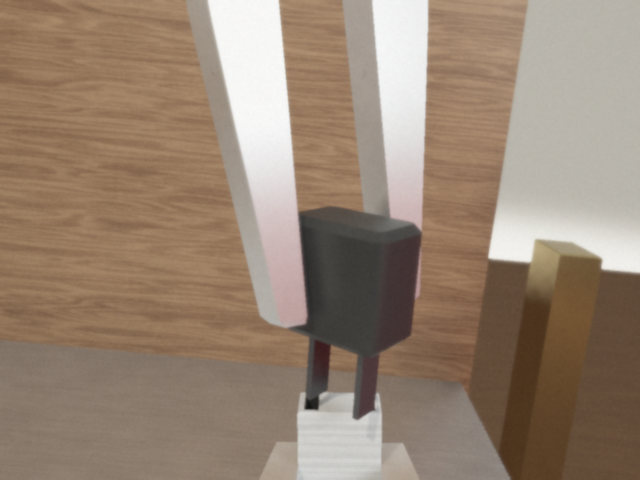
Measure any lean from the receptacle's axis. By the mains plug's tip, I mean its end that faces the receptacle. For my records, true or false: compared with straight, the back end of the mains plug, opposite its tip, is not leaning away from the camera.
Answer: True
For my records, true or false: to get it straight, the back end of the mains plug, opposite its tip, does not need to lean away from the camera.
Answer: False
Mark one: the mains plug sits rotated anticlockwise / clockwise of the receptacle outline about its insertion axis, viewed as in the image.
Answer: clockwise
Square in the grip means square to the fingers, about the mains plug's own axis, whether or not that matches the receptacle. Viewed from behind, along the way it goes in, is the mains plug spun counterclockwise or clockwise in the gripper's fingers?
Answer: counterclockwise
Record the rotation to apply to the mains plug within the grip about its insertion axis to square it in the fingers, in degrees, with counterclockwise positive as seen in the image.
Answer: -23.4°
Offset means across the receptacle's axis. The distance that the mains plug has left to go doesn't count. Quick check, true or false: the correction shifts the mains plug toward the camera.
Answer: False
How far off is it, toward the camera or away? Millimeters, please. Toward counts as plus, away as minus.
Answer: +6.3 mm
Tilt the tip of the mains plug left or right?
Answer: Right
